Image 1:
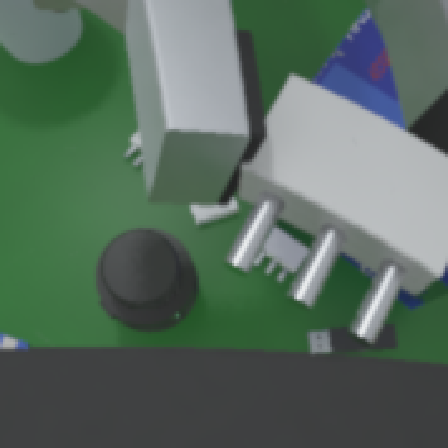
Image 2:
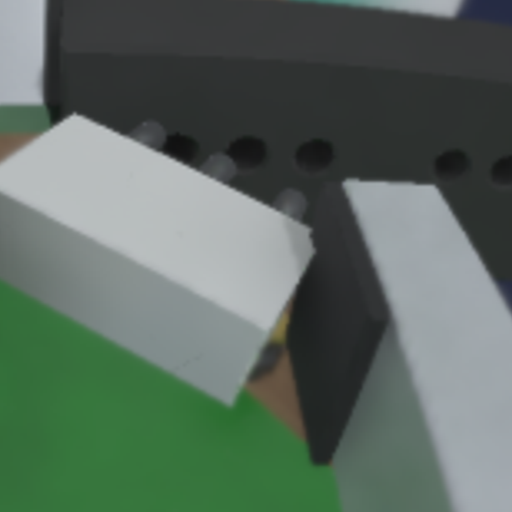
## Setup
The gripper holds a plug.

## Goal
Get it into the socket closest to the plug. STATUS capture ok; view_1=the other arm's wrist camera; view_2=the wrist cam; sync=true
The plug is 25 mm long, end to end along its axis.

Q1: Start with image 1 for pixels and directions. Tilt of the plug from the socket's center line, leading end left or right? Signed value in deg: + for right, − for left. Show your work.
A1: Leading end at [298, 303]
20 mm back along its center line: [365, 168]
If it were straight, that would be at [283, 148]
The difference has a component of 80.4 px right
At about 8.16 px/mm, that's 80.4 / 8.16 = 9.9 mm
Its rear end leans asin(9.9 / 20) = 30° that way, so its leading end points left
=> -30

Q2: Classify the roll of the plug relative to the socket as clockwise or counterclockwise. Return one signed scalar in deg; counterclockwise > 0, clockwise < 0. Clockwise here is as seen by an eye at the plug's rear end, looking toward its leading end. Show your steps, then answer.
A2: Across its leading end, its midline runs from [224, 263] to [370, 345]
Matched to the socket, that would run from [226, 259] to [365, 347]
So it's rolled about 11° clockwise
=> -11

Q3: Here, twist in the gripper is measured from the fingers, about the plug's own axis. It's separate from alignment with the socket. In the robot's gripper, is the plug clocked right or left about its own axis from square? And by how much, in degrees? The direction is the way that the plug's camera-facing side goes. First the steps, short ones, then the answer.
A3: Across its leading end, its midline runs from [224, 263] to [370, 345]
Square in the fingers, that would run from [226, 258] to [364, 347]
So it's rolled about 13° left
=> left, 13°

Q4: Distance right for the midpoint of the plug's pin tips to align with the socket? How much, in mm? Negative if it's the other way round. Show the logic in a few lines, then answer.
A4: Leading end at [298, 303], socket at [257, 371]
Gap along the axis ≈ 7.5 mm
Pushed straight in, it lands at [302, 368]
Its miss has a component of 44.9 px right
Scale that way ≈ 8.79 px/mm
Offset = 44.9 / 8.79 = 5.1 mm
=> -5.1

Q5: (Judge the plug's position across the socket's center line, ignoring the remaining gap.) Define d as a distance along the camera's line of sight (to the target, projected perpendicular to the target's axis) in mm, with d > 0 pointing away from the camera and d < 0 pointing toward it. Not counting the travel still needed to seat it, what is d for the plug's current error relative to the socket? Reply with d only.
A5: -1.8

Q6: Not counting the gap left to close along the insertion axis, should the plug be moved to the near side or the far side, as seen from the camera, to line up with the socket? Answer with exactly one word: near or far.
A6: far
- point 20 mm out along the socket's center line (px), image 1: [247, 210]
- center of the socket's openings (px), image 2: [246, 155]
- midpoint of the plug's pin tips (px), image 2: [221, 167]
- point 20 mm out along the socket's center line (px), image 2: [278, 275]
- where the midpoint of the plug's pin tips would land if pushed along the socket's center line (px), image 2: [212, 129]

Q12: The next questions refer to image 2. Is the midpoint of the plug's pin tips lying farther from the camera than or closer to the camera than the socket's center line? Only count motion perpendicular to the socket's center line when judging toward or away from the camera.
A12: closer

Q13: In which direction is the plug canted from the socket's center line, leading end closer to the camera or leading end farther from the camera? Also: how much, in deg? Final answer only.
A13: farther, 17°

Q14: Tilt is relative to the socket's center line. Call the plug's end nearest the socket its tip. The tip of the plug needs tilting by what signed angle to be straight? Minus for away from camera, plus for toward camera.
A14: +17°
